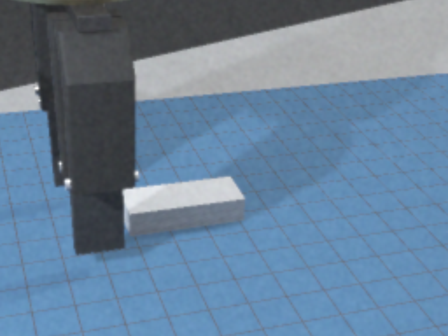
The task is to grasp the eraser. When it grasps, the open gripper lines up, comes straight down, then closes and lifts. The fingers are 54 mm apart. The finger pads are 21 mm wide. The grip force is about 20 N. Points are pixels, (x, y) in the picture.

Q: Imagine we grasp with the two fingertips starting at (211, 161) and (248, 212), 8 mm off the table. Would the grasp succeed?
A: Yes.
